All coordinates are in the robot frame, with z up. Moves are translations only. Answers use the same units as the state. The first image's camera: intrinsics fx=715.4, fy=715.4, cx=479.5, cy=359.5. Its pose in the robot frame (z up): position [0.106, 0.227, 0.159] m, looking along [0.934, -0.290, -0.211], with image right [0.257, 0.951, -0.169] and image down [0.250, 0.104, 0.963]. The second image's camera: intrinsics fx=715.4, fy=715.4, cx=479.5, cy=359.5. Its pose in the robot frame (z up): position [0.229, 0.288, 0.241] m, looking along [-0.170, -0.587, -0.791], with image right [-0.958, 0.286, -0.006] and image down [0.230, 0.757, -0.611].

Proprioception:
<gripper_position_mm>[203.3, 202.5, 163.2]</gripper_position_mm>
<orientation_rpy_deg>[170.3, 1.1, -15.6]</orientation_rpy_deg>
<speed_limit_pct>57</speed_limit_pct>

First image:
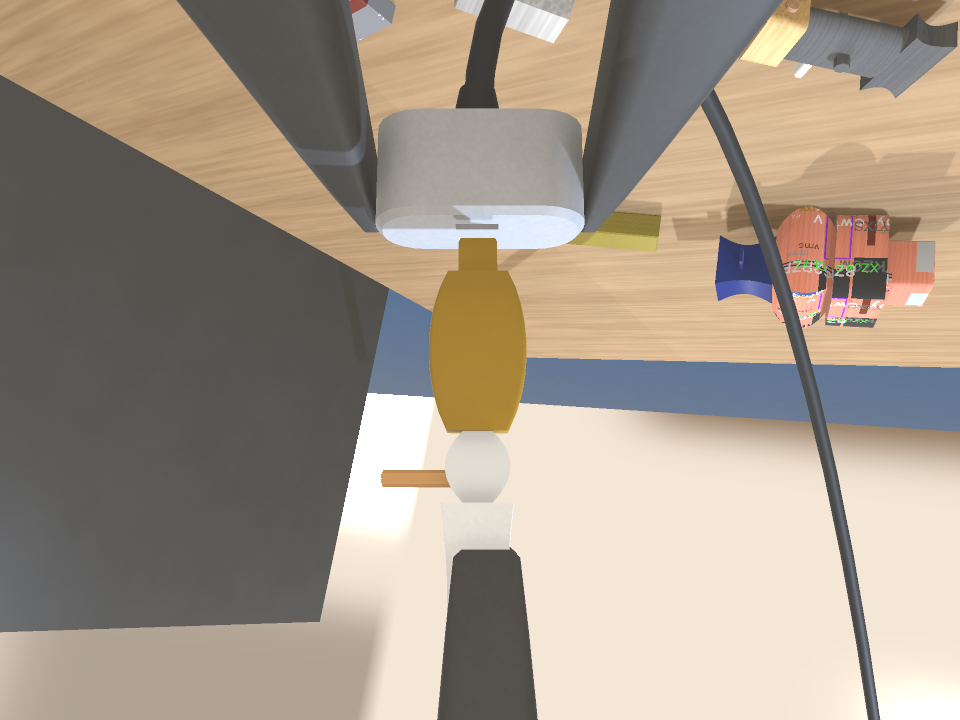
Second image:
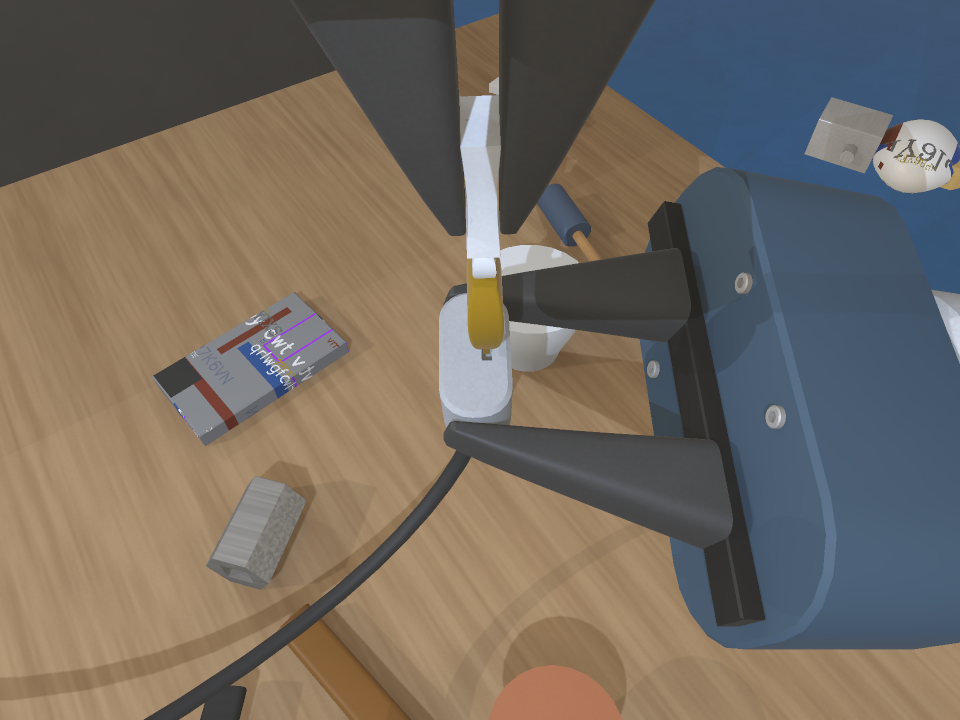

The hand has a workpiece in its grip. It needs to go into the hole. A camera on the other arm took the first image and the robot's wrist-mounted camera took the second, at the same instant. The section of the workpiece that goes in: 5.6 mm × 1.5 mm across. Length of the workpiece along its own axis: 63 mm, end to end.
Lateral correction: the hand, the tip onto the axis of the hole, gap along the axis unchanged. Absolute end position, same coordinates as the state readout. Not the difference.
[203.3, 202.4, 163.2]
